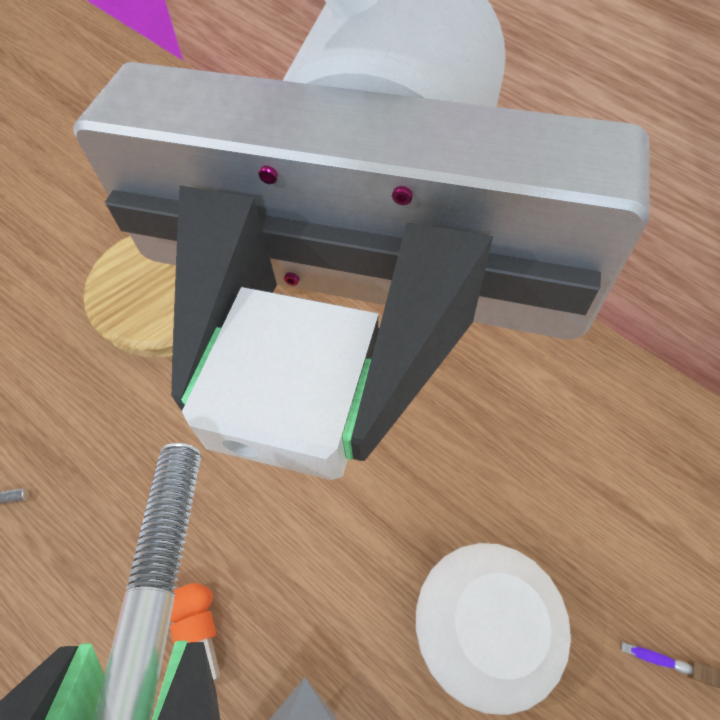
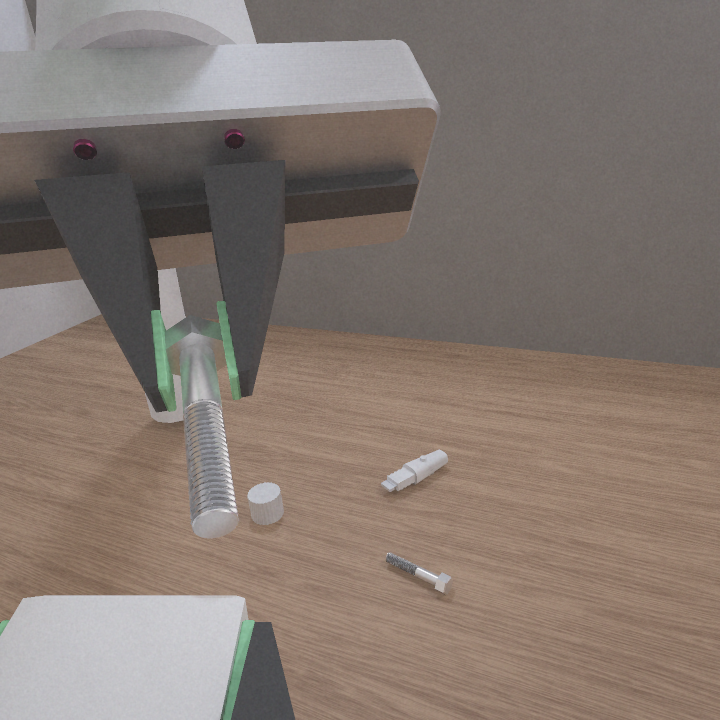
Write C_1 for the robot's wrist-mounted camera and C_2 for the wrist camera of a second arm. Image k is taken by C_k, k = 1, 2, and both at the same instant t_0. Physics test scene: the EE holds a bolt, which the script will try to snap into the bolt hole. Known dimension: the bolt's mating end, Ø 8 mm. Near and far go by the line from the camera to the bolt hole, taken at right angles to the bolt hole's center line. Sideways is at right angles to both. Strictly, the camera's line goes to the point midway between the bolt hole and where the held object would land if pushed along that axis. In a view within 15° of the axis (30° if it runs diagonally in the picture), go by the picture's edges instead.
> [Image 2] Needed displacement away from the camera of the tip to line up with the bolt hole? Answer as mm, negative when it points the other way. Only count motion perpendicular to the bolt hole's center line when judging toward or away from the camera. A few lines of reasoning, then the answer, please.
Image 2: tip at (215,525), bolt hole at (180,622)
Image 1: tip at (181,453), bolt hole at (240,448)
Let g be the gap along the axis, d the offset away from image 2's camera, and s the offset to the right in image 2
s ≈ 0.8 mm
In image 2 it looks 15.1 mm out along the axis: 0.84 g - 0.55 d = 15.1
In image 1 it looks 4.6 mm out along the axis: 0.96 g + 0.22 d + 0.19 s = 4.6
Solving: g = 8.1 mm, d = -15.1 mm
Final answer: 15.1
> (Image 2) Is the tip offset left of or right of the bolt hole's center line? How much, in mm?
0.8 mm right
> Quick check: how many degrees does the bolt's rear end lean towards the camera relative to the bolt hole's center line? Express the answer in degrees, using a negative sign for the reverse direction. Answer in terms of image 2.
4
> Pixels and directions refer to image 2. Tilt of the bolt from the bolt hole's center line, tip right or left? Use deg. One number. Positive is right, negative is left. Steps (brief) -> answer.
Tip at (215,525)
50 mm back along its center line: (195,345)
If it were straight, that would be at (261,370)
The difference has a component of 69.3 px left
At about 4.26 px/mm, that's 69.3 / 4.26 = 16.3 mm
Its rear end leans asin(16.3 / 50) = 19° that way, so its tip points right
Final answer: 19
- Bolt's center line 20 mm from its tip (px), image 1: (159,554)
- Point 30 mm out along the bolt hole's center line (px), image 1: (183,588)
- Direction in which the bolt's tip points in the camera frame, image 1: [-0.02, -0.75, 0.66]
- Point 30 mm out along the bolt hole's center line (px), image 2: (220,494)
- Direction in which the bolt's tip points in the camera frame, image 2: [0.28, 0.62, -0.73]
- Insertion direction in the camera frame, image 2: [0.00, 0.49, -0.87]
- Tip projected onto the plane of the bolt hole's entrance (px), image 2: (203,565)
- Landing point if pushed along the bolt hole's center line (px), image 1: (198,416)
